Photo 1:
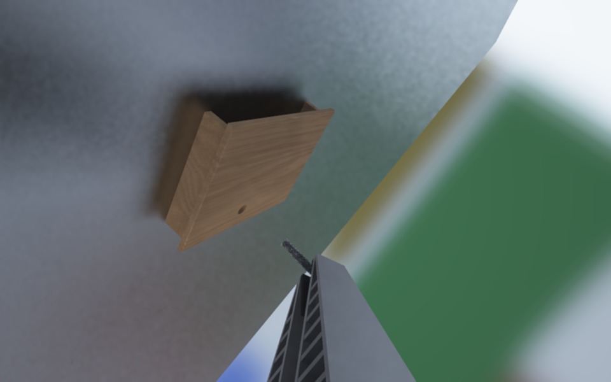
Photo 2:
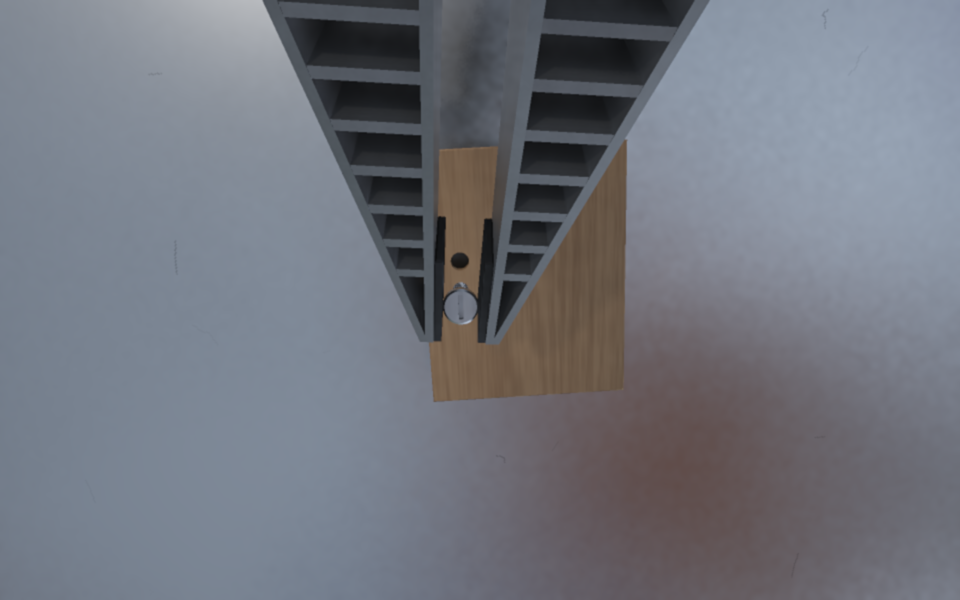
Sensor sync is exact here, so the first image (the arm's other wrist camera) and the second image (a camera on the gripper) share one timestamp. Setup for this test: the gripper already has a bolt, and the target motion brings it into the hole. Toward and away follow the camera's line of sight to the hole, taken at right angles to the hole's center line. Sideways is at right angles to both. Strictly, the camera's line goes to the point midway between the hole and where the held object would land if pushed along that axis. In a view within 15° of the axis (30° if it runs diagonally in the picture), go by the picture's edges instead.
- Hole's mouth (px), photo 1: (242, 209)
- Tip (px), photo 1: (284, 242)
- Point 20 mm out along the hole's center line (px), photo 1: (274, 238)
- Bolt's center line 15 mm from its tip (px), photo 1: (308, 266)
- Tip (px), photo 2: (460, 289)
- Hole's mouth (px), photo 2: (459, 261)
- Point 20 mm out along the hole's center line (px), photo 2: (460, 277)
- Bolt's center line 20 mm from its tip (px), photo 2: (460, 304)
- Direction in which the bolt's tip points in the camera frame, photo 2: [-0.03, -0.17, 0.98]
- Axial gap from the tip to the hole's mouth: 23.9 mm
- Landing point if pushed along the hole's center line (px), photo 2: (460, 269)
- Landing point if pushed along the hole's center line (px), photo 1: (245, 208)
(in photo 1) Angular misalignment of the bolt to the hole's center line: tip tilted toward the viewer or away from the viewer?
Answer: Away
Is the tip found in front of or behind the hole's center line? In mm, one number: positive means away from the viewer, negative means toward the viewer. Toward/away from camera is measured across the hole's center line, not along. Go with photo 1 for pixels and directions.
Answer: 1.9
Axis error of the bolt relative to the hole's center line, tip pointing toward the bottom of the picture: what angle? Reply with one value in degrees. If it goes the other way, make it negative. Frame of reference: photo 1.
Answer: -3
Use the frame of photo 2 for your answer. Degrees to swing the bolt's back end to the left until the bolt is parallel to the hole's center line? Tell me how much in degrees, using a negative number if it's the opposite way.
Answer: 0
